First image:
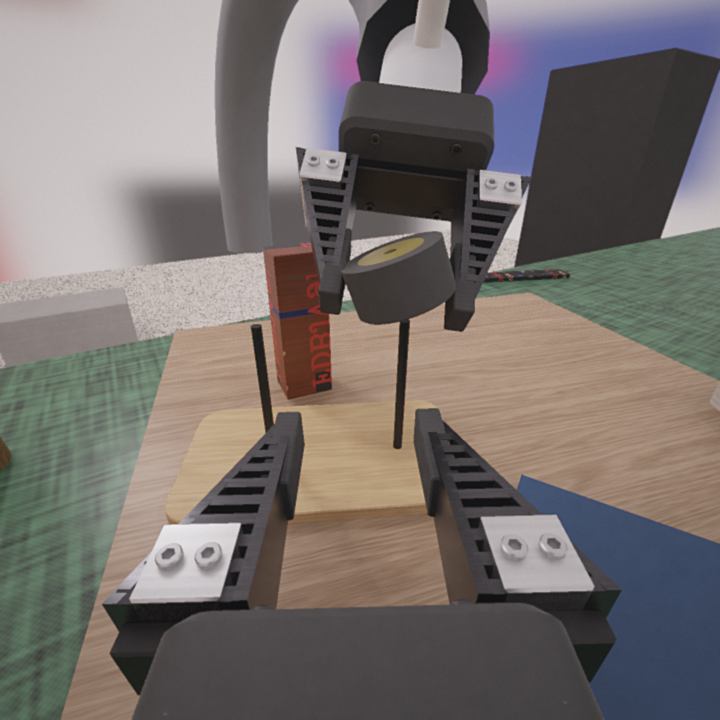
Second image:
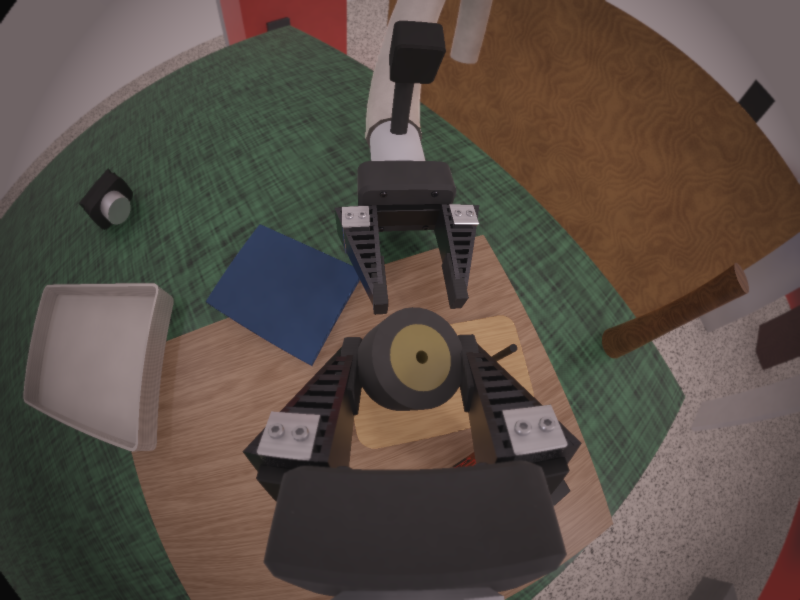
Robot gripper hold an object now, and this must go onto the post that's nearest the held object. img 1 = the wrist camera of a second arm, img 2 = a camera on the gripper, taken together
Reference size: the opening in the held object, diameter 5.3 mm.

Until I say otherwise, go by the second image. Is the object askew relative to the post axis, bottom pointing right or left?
Left
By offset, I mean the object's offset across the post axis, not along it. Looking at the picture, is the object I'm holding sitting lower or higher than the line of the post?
higher
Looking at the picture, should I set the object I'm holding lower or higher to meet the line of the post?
lower
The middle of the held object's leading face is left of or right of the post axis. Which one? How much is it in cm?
Left, 0.01 cm
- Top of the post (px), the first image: (404, 320)
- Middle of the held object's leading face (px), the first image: (406, 301)
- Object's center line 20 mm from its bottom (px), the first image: (391, 254)
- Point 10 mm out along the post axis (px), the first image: (406, 297)
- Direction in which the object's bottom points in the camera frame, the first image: [0.34, 0.85, 0.41]
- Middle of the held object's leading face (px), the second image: (399, 365)
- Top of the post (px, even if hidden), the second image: (398, 371)
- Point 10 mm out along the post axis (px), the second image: (399, 368)
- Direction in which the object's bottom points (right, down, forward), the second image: [-0.44, 0.35, 0.83]
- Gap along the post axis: 0.88 cm
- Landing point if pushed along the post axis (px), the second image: (398, 368)
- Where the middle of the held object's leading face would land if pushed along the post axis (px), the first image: (405, 322)
